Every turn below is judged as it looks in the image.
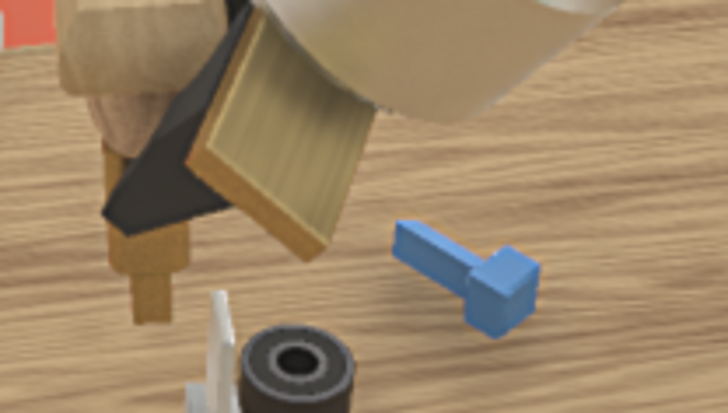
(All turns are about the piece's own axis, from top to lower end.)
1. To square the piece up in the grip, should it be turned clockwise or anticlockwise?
Clockwise
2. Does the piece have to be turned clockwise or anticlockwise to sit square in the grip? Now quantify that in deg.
20° clockwise
